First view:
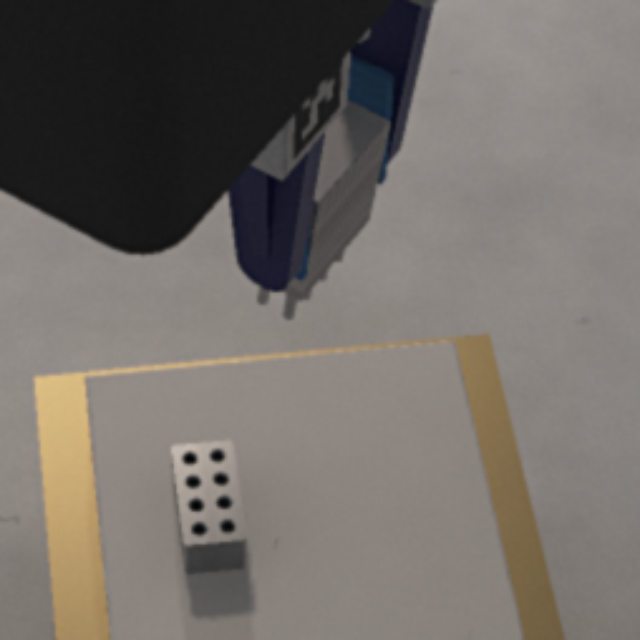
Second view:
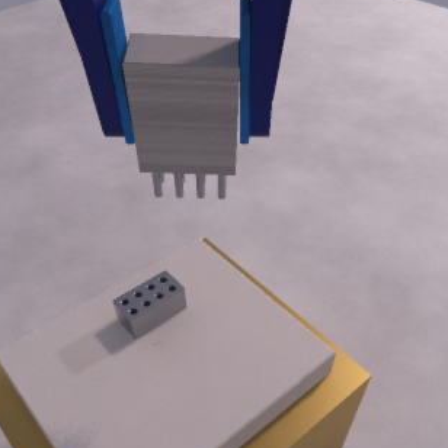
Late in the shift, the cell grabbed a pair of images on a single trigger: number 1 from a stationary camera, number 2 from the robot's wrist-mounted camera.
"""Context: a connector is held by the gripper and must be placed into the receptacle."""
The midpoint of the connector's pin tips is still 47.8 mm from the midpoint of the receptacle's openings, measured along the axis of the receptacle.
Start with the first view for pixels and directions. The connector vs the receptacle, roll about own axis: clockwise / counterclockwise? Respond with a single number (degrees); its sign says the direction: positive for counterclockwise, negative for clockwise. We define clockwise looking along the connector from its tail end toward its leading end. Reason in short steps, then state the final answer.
Across its leading end, its midline runs from [283, 268] to [317, 288]
Matched to the receptacle, that would run from [280, 279] to [320, 277]
So it's rolled about 41° clockwise
So: -41

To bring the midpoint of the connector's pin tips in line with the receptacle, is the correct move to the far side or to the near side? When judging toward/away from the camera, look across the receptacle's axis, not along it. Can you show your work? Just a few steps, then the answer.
The first view: leading end at [300, 278], receptacle at [208, 491]
The second view: leading end at [190, 188], receptacle at [148, 294]
Let g be the gap along the axis, d the offset away from the first view's camera, and s the offset to the right in the first view
s ≈ 15.4 mm
In the first view it looks 35.3 mm out along the axis: 0.55 g + 0.84 d - 0.03 s = 35.3
In the second view it looks 15.5 mm across the axis (right is positive): 0.96 d + 0.29 s = 15.5
Solving: g = 47.5 mm, d = 11.5 mm
So: near side

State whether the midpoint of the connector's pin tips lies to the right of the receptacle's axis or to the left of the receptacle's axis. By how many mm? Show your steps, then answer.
Leading end at [300, 278], receptacle at [208, 491]
Gap along the axis ≈ 47.8 mm
Pushed straight in, it lands at [293, 440]
Its miss has a component of 84.4 px right
Scale that way ≈ 5.49 px/mm
Offset = 84.4 / 5.49 = 15.4 mm
So: 15.4 mm right

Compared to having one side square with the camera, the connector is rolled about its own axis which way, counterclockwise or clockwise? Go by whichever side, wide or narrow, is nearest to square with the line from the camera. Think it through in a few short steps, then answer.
Across its leading end, its midline runs from [283, 268] to [317, 288]
Square to the camera, that would run from [280, 275] to [320, 282]
So it's rolled about 24° clockwise
So: clockwise

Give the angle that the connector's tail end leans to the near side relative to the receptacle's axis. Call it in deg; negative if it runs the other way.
1

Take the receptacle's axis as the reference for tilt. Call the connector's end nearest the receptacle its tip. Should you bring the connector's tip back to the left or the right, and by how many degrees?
The right, 5°

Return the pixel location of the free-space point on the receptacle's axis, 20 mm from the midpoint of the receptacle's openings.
[207, 428]

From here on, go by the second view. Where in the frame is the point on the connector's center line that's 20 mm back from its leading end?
[187, 115]

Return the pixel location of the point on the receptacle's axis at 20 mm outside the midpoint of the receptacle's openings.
[139, 251]

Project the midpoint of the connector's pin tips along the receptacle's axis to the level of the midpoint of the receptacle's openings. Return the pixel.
[202, 310]

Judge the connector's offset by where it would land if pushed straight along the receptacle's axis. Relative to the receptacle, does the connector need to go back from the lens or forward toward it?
Back from the lens, 10.2 mm.

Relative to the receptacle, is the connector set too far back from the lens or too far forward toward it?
Too far forward toward the lens, 10.2 mm.
